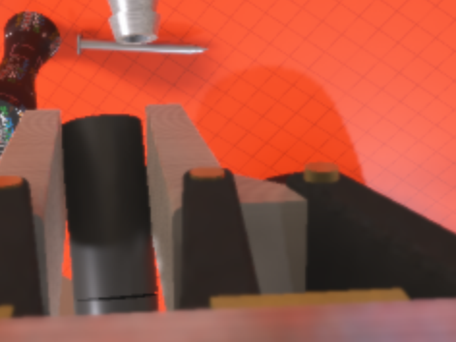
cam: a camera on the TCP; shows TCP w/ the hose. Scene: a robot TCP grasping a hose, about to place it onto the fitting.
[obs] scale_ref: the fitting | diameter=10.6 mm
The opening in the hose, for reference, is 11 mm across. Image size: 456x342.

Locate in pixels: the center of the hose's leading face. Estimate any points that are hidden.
(100, 122)
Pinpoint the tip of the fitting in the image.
(136, 38)
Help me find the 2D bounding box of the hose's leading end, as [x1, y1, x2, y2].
[59, 113, 141, 131]
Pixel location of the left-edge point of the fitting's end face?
(115, 40)
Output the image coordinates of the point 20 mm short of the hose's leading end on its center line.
(109, 223)
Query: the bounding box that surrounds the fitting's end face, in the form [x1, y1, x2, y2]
[115, 32, 157, 44]
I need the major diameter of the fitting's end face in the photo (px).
42
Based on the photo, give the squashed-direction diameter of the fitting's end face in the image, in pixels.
11
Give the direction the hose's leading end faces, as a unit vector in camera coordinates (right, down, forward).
[-0.09, -0.98, 0.18]
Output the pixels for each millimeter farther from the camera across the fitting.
1.4
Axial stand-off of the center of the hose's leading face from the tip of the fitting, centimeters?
1.6 cm
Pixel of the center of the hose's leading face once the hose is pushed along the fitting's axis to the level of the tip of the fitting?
(96, 43)
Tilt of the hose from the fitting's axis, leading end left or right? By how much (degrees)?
2° left
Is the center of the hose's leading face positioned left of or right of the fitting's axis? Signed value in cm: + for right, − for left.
-0.8
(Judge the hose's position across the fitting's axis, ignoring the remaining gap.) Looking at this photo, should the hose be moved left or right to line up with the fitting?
It should be moved right.
